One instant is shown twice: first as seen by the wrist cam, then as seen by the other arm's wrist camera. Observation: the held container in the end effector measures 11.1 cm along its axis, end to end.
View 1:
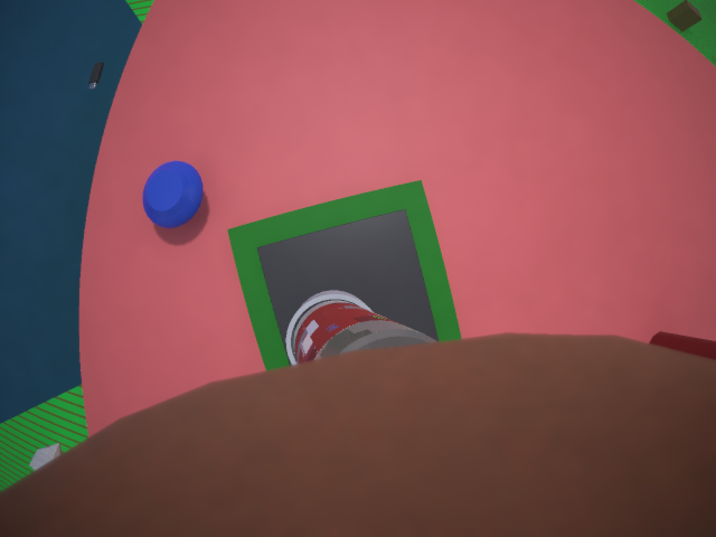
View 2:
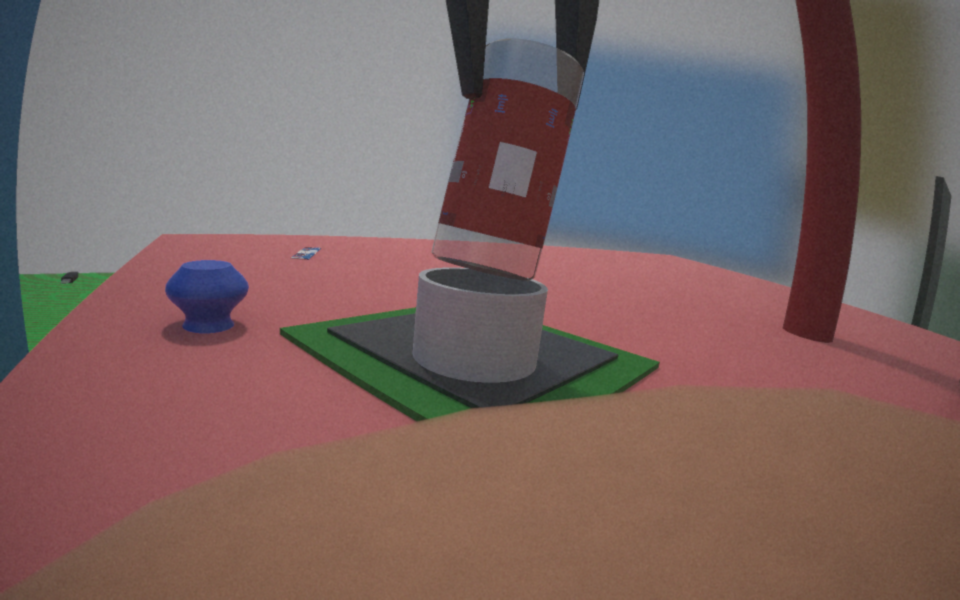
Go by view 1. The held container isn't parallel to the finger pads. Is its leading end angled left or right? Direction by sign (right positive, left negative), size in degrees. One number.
-14
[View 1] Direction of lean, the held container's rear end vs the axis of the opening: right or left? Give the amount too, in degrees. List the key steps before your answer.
Leading end at (335, 341)
20 mm back along its center line: (341, 348)
If it were straight, that would be at (335, 348)
The difference has a component of 5.2 px right
At about 1.72 px/mm, that's 5.2 / 1.72 = 3.0 mm
Its rear end leans asin(3.0 / 20) = 9° that way, so its leading end points left
=> 9° right
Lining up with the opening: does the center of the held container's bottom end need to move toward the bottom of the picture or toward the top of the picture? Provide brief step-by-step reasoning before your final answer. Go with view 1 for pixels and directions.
Leading end at (335, 341), opening at (335, 343)
Gap along the axis ≈ 5.7 mm
Pushed straight in, it lands at (335, 339)
Its miss has a component of 3.3 px toward the top of the picture
Scale that way ≈ 1.49 px/mm
Offset = 3.3 / 1.49 = 2.2 mm
=> Down
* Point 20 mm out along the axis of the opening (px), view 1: (335, 350)
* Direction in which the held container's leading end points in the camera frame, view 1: [-0.25, 0.00, 0.97]
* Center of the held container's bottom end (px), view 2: (482, 268)
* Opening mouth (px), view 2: (483, 280)
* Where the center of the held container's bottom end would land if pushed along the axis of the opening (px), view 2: (481, 279)
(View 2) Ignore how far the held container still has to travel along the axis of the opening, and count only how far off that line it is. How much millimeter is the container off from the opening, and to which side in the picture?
1.3 mm to the left
